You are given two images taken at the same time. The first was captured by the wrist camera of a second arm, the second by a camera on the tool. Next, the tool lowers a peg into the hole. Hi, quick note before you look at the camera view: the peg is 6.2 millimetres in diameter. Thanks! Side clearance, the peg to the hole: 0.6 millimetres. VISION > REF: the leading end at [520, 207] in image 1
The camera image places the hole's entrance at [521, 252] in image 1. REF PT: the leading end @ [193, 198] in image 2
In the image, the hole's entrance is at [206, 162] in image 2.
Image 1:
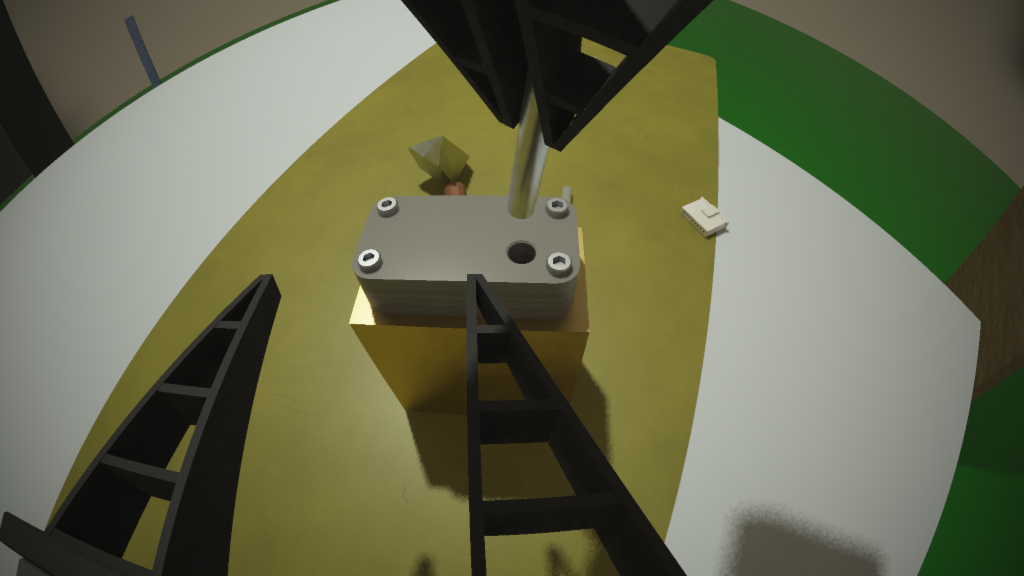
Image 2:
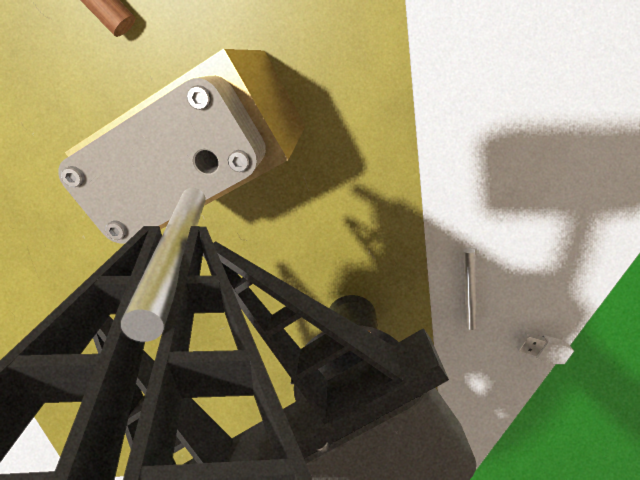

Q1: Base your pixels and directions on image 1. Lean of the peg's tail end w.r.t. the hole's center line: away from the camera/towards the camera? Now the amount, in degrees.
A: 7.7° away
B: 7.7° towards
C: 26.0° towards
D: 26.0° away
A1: B
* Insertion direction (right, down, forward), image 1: [0.02, 0.59, 0.80]
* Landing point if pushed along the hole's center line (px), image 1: [520, 267]

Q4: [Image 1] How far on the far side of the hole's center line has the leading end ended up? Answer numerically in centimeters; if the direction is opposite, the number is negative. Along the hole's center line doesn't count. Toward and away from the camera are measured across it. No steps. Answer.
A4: -0.5

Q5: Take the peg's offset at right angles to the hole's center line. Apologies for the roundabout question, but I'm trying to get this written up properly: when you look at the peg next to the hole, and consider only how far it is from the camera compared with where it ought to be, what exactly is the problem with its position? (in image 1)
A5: It's too close to the camera
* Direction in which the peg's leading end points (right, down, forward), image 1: [-0.11, 0.48, 0.87]
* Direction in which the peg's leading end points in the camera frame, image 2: [-0.12, -0.46, 0.88]
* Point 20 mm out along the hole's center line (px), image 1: [521, 193]
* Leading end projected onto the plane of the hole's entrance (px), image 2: [215, 177]

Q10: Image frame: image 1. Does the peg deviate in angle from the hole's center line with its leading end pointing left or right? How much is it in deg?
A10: Left, 7.2°

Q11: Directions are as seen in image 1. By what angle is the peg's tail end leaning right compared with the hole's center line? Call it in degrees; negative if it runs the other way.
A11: 7.2
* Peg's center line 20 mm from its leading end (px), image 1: [534, 138]

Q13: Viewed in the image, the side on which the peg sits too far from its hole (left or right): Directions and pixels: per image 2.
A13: Right

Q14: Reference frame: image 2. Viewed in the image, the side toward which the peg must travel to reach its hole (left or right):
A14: Left
